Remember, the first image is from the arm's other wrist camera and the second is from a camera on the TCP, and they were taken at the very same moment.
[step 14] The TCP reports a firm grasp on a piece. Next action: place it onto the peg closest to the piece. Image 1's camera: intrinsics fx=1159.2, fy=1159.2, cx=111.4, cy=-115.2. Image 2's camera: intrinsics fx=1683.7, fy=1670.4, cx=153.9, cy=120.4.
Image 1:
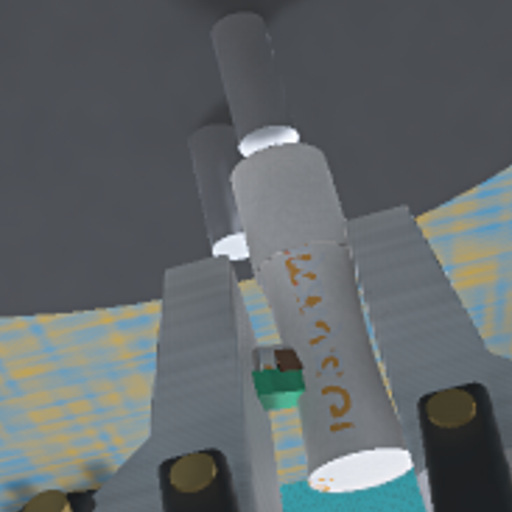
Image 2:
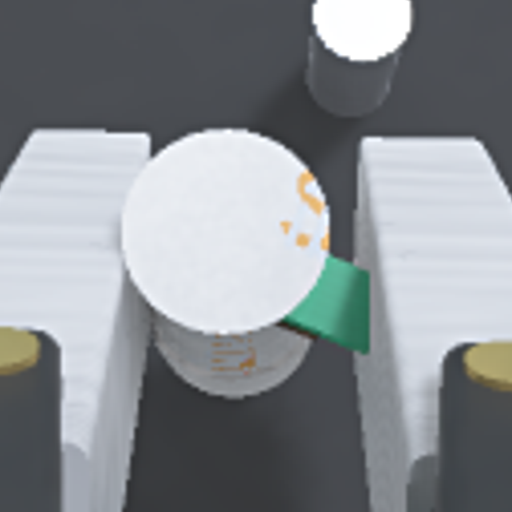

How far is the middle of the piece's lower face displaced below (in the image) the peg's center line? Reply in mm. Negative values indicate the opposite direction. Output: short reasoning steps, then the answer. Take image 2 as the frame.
Leading end at (233, 315), peg at (237, 317)
Gap along the axis ≈ 4.7 mm
Pushed straight on, it lands at (234, 323)
Its miss has a component of 6.0 px down in the image
Scale that way ≈ 11.49 px/mm
Offset = 6.0 / 11.49 = 0.5 mm
Answer: 0.5

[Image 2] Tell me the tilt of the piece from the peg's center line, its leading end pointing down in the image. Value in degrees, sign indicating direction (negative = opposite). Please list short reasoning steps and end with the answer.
Leading end at (233, 315)
30 mm back along its center line: (227, 257)
If it were straight, that would be at (230, 253)
The difference has a component of 3.9 px down in the image
At about 14.8 px/mm, that's 3.9 / 14.8 = 0.3 mm
Its tail end leans asin(0.3 / 30) = 1° that way, so its leading end points up in the image
Answer: -1
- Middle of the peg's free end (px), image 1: (268, 142)
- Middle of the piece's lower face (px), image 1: (277, 169)
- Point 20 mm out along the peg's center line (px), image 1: (304, 273)
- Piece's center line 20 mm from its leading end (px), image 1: (315, 304)
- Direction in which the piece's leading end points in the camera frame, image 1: [-0.14, -0.69, 0.71]
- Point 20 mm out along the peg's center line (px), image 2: (236, 280)
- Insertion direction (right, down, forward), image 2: [0.05, 0.25, 0.97]
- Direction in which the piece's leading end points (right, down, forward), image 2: [0.06, 0.24, 0.97]
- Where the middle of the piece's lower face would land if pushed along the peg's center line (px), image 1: (270, 140)
